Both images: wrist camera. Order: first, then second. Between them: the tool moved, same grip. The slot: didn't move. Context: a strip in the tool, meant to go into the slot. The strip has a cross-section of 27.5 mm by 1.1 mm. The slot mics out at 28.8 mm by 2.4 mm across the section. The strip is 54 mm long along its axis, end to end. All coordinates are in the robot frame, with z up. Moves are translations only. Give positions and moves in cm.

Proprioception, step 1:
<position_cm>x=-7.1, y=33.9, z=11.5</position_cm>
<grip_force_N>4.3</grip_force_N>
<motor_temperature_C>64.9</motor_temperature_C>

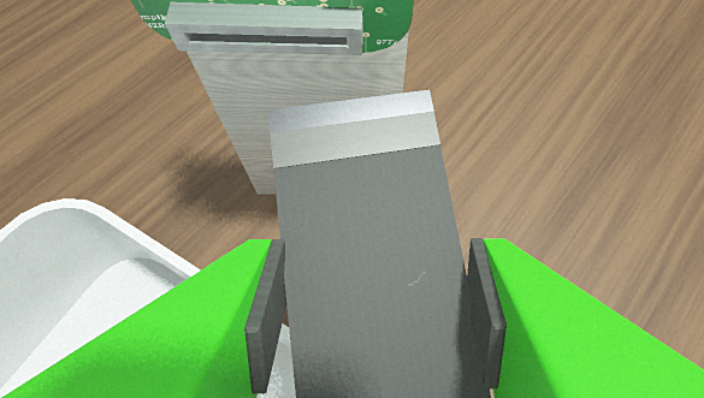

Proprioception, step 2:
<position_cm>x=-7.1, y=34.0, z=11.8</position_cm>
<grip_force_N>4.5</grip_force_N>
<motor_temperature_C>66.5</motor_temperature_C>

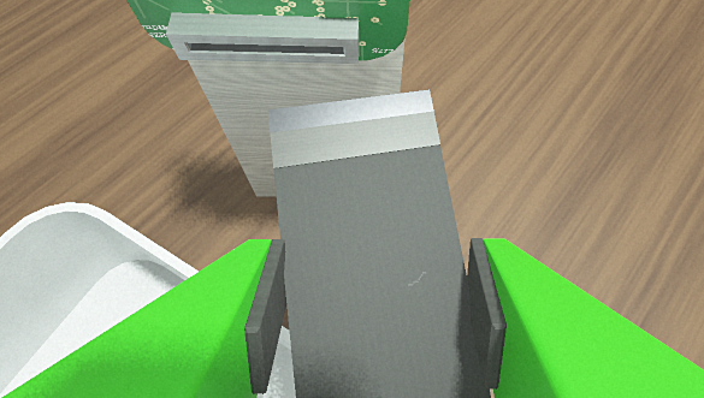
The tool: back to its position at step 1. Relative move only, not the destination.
x=0.0, y=-0.1, z=-0.3
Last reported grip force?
4.5 N
